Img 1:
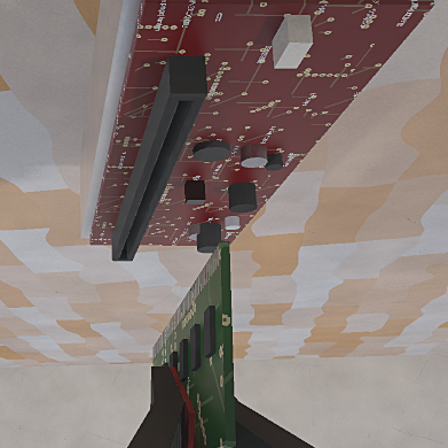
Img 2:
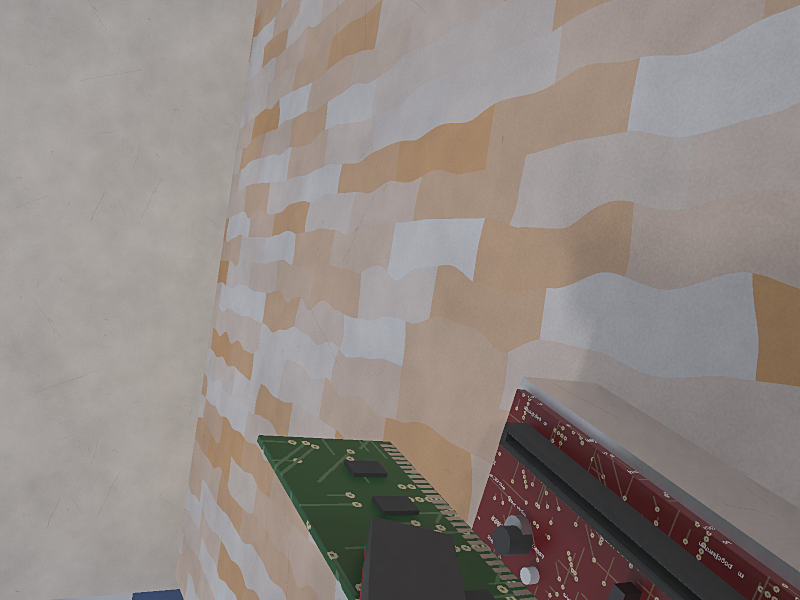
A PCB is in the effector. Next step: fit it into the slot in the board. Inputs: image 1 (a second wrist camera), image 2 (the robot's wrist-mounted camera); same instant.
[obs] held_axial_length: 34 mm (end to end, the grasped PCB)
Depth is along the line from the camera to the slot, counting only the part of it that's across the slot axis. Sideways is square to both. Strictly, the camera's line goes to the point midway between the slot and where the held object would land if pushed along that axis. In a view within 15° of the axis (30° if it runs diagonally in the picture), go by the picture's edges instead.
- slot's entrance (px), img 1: [146, 202]
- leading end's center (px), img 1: [181, 307]
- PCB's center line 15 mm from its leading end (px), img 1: [182, 373]
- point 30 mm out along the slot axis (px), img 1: [151, 339]
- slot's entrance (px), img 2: [652, 565]
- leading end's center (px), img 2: [502, 565]
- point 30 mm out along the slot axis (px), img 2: [519, 578]
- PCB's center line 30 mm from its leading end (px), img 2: [359, 575]
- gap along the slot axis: 20.1 mm
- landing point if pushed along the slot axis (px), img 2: [582, 558]
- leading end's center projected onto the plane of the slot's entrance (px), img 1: [177, 223]

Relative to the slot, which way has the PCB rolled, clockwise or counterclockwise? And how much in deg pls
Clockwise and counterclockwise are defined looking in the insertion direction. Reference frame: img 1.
counterclockwise, 1 degree

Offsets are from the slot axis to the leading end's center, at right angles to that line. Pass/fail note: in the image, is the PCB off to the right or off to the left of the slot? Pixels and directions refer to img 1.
Off to the right

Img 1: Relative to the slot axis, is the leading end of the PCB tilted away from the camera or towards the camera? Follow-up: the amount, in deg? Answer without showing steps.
away, 3 degrees

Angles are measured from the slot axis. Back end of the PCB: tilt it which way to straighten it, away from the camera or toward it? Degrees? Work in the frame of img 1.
Away from the camera, 3°

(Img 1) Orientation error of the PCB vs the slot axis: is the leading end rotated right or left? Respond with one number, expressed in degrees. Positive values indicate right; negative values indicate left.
2

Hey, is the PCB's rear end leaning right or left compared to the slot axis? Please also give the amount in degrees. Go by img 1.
left, 2 degrees

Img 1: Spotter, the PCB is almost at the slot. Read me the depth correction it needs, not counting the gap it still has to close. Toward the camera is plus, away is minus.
+15.6 mm

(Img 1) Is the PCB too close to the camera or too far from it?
Too far

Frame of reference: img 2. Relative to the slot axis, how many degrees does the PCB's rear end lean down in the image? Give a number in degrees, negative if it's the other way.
0

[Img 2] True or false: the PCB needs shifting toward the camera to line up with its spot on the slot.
True

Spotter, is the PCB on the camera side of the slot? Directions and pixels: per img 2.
No
